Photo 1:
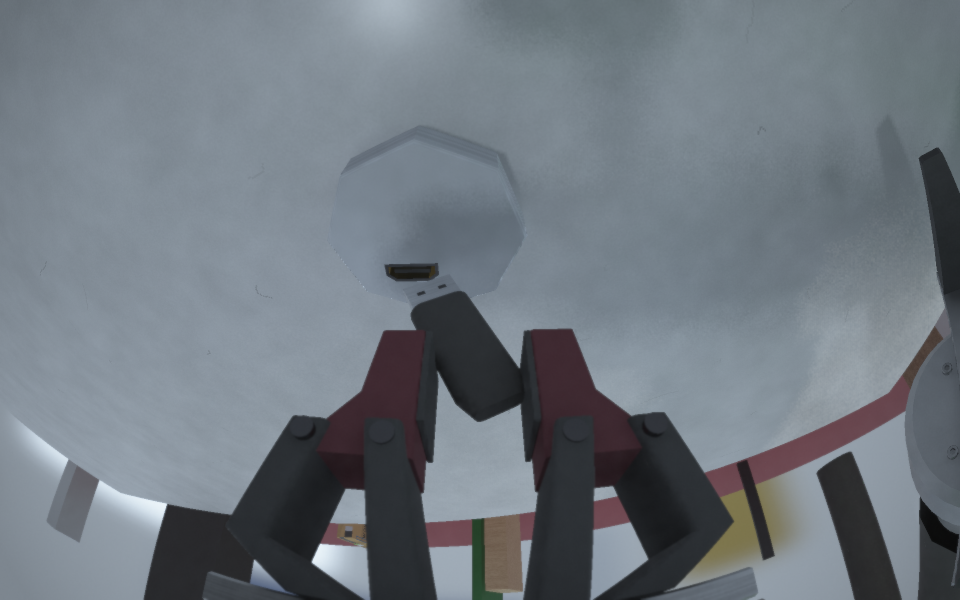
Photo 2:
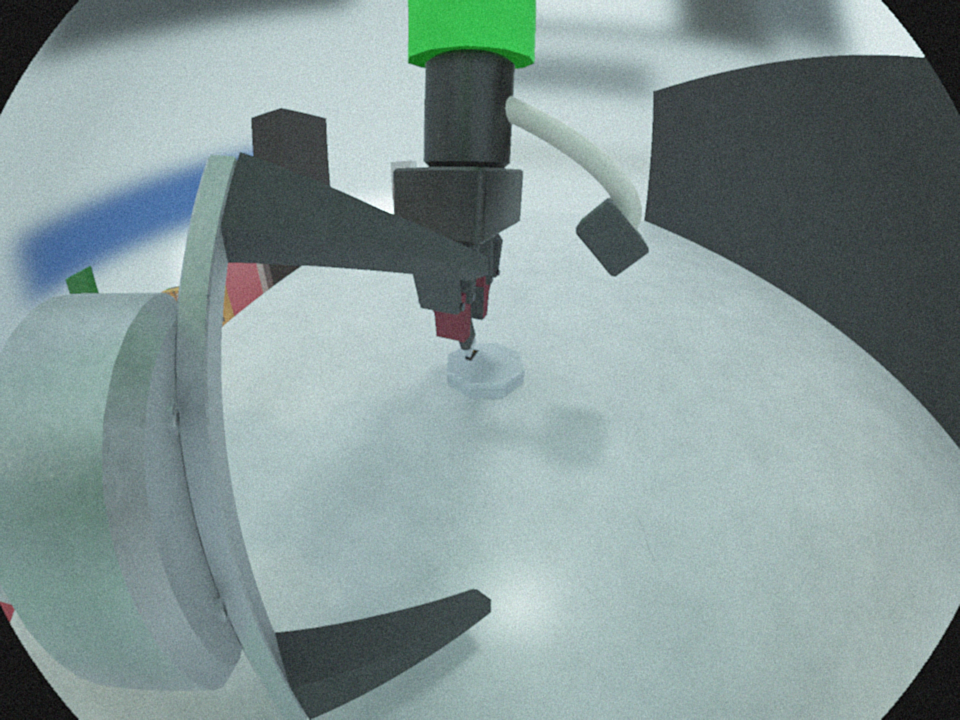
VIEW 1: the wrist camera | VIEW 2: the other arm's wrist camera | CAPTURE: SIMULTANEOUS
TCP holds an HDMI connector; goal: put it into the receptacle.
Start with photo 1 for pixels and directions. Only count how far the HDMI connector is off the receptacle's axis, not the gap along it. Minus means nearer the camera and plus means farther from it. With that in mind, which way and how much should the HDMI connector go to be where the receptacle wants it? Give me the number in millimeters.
+3.0 mm
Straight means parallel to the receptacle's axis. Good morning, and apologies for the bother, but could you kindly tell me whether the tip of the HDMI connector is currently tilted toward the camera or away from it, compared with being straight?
Away
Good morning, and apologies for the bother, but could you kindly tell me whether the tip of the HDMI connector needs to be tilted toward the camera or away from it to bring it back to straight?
Toward
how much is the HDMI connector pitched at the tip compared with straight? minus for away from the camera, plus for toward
-7°
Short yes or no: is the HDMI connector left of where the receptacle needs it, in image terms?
No
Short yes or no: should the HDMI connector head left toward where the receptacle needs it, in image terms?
Yes
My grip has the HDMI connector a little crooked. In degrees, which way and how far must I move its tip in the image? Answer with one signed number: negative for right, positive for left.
-25°
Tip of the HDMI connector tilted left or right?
Left
